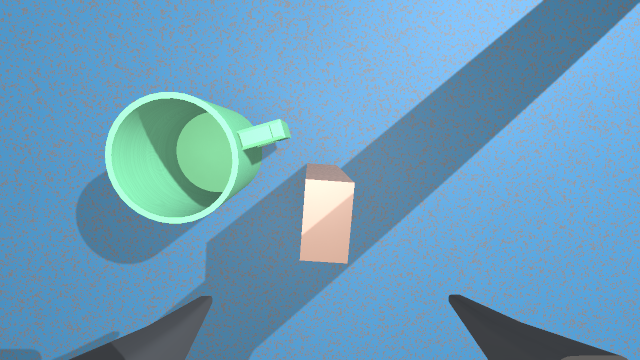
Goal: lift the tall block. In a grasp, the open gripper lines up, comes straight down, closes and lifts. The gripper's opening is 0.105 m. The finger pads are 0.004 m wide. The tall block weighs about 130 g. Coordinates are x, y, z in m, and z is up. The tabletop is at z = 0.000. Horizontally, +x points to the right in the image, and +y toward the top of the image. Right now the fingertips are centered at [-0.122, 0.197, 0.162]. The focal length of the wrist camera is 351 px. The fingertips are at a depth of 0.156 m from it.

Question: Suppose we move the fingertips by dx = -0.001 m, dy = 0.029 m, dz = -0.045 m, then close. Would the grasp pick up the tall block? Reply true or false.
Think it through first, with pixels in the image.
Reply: Open fingertips: [230, 213] and [417, 214]
Their height above the table: 0.117 m
Way in: clear.
The fingers overlap it by 0.007 m from their tips.
Width at the pads: 0.026 m
Once gripped, the pads press on it head-on.
Weight: about 130 g
Center of mass: [322, 201], 0.003 m horizontally from the middle of where it's gripped
The pads can hold that.
Answer: true

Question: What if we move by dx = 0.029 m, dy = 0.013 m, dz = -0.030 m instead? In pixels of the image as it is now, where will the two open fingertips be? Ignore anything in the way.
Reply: [282, 250] and [481, 249]

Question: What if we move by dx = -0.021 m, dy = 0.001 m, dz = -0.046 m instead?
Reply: [197, 261] and [381, 261]

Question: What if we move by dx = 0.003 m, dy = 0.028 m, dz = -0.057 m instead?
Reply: [242, 211] and [418, 211]

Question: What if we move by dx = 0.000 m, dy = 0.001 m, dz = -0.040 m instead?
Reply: [232, 266] and [420, 265]

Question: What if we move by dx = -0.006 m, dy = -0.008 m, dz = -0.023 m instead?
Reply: [213, 293] and [419, 292]

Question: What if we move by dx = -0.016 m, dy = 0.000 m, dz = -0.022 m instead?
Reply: [193, 280] and [401, 279]
